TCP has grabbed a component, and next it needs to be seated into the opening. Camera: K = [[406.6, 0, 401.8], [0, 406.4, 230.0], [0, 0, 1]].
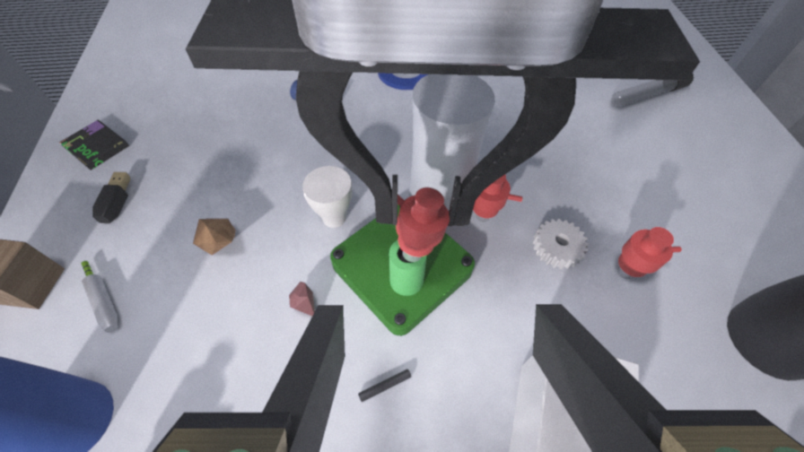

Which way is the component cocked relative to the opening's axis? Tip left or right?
left
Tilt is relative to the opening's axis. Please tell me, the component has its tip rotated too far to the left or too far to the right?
Too far to the left.
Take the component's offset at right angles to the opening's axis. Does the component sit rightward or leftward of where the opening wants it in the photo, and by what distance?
Rightward, 2.0 mm
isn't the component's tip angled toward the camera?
yes
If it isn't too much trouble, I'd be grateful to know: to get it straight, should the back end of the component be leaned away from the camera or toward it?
Toward
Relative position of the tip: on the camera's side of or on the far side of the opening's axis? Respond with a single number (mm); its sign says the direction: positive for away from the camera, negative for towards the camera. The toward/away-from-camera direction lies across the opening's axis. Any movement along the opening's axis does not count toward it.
-2.4
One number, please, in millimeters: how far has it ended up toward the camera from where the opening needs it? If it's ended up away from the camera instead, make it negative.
+2.4 mm
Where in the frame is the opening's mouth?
(407, 253)
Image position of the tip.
(412, 254)
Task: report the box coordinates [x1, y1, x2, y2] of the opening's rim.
[397, 244, 418, 262]
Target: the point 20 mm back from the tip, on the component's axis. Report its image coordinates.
(420, 227)
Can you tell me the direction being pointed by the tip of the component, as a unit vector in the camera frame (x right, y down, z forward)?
[-0.16, 0.61, 0.78]
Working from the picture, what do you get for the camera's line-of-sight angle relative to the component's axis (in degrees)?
36
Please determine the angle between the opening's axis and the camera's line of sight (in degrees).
30
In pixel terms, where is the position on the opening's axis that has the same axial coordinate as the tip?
(408, 249)
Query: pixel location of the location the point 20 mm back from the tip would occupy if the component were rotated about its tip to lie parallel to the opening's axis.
(413, 230)
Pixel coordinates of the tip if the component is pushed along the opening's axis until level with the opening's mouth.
(411, 258)
